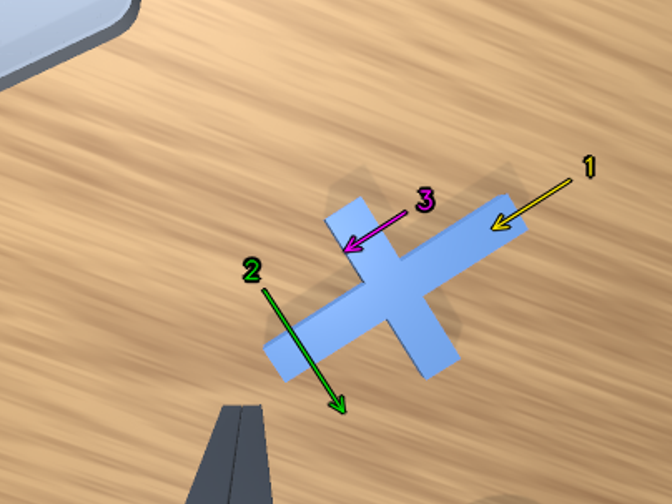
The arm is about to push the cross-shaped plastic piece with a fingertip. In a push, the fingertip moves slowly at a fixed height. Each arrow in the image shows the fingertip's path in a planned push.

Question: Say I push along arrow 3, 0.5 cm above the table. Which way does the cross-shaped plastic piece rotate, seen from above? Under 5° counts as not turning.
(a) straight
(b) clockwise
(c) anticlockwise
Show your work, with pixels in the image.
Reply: The push goes from [405, 212] to [345, 250].
In the image, it goes mostly left.
The center of mass is at [391, 289].
The push's line passes above the center of mass.
Pushing left, above the center of mass, turns it counterclockwise.
Answer: c
